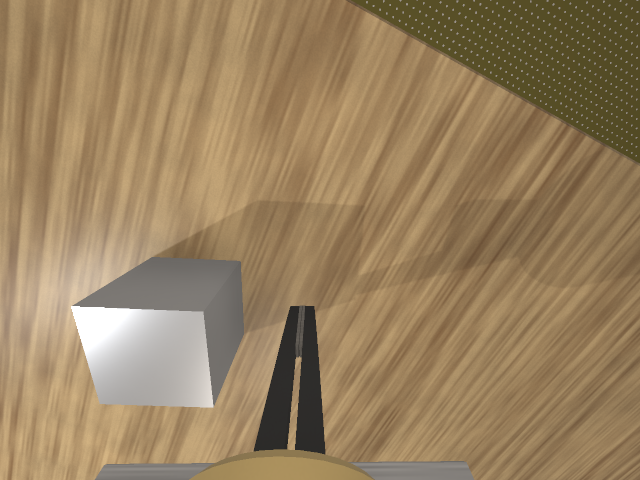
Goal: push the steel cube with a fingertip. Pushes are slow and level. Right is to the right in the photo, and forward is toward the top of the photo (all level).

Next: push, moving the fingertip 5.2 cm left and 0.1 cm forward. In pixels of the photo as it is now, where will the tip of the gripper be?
(221, 308)

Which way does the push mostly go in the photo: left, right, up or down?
left

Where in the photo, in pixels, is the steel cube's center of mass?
(179, 323)

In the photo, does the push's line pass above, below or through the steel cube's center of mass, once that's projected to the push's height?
Through it

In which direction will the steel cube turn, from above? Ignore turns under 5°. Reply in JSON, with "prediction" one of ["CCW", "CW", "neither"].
{"prediction": "neither"}
